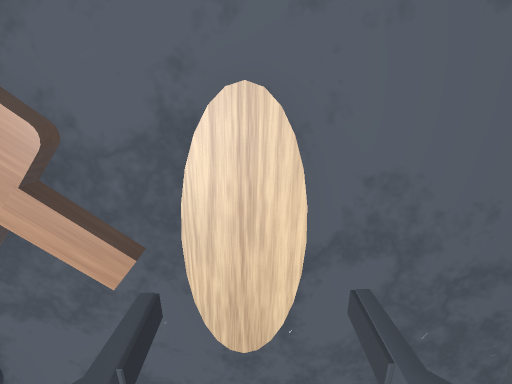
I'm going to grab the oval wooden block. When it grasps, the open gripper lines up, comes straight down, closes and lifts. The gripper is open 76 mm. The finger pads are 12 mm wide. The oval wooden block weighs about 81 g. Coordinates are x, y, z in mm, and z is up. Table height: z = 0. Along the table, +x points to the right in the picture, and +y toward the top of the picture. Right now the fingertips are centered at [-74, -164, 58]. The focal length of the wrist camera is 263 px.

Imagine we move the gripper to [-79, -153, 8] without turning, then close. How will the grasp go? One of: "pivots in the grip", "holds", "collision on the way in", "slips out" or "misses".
holds
